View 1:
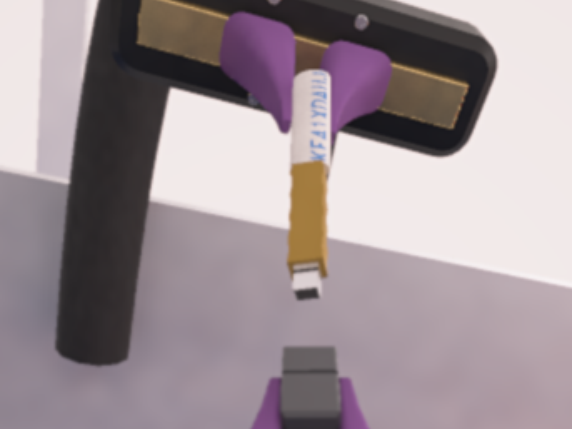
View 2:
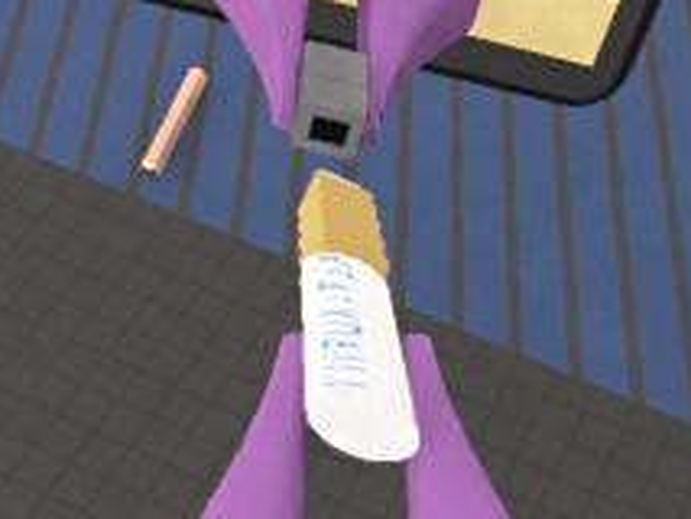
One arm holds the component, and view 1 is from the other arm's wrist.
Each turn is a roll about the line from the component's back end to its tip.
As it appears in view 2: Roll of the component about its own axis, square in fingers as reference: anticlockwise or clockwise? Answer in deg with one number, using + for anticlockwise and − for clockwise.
-25
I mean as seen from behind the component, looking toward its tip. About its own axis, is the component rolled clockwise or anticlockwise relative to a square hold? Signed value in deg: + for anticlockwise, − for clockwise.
-25
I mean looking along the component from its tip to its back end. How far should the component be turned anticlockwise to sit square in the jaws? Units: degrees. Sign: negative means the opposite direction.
-25
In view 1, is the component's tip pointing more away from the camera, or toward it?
Toward
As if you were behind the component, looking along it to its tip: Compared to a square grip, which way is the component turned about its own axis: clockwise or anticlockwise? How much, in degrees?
Clockwise, 25°
